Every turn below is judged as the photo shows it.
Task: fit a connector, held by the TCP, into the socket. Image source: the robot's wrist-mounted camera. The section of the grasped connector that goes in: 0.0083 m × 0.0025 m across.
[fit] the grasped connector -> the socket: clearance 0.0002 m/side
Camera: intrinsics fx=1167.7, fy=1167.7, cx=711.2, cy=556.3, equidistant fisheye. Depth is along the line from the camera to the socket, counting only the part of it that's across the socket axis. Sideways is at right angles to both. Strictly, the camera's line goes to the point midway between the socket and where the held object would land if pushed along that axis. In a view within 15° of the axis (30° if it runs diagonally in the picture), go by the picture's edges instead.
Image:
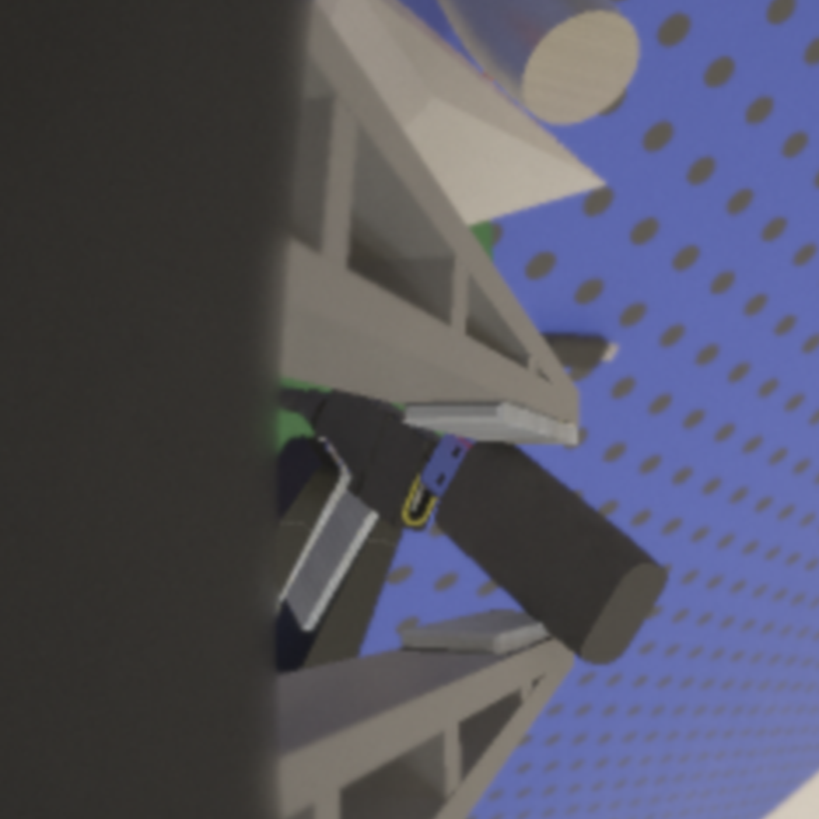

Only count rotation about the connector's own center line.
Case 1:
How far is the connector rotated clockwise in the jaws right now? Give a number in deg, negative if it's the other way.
11.5
